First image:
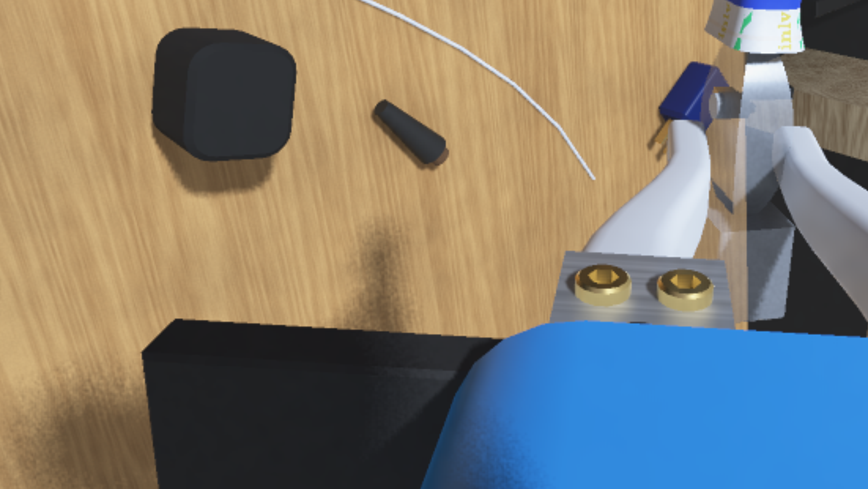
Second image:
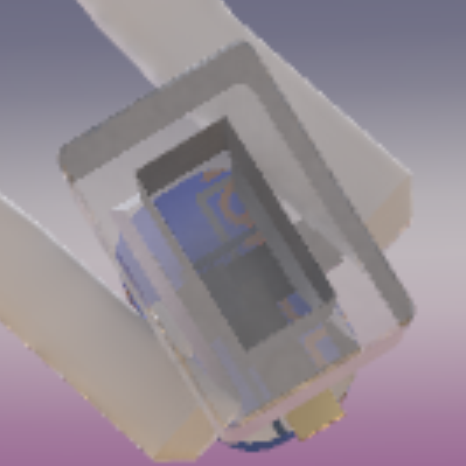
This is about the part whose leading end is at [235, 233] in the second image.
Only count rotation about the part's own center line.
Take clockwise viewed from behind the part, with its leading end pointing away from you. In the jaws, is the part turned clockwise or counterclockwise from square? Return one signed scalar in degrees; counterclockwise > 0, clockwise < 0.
+16
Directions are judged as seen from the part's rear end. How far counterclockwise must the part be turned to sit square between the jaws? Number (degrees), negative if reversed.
-16
